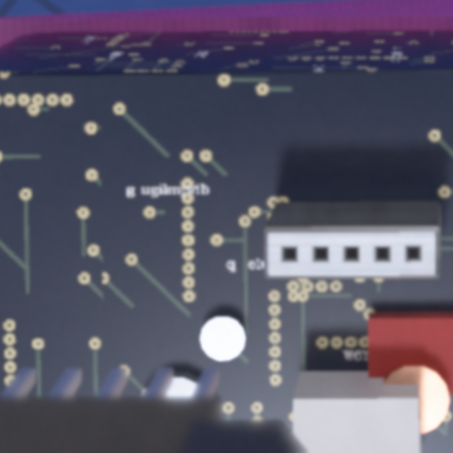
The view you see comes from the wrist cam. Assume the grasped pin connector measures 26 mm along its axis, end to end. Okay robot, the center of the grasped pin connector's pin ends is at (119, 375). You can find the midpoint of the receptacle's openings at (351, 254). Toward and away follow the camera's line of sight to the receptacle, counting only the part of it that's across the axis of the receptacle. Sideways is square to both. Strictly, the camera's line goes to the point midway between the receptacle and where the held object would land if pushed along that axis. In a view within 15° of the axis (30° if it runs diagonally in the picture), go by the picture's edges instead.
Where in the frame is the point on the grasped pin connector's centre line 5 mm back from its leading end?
(98, 411)
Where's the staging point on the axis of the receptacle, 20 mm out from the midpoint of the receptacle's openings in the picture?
(333, 339)
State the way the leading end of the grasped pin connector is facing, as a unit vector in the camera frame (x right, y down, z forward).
[0.02, -0.06, 1.00]
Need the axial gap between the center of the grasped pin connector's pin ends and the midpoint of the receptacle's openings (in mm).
42.4
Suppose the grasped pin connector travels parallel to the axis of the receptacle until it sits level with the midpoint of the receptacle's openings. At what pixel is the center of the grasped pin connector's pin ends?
(227, 181)
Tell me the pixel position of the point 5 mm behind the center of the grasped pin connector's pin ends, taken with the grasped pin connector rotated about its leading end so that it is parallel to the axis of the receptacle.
(99, 411)
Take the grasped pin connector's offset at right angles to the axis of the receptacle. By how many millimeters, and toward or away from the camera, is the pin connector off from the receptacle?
2.1 mm toward the camera.
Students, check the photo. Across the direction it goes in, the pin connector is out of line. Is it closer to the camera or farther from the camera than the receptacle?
Closer
